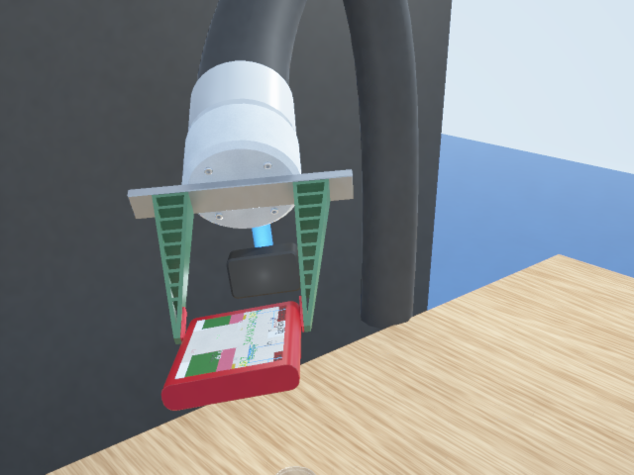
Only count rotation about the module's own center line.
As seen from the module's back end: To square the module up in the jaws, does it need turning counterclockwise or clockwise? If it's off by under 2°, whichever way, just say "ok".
counterclockwise
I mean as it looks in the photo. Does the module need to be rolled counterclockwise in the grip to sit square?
no
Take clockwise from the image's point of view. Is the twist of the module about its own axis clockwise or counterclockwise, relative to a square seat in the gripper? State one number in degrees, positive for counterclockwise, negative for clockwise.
6
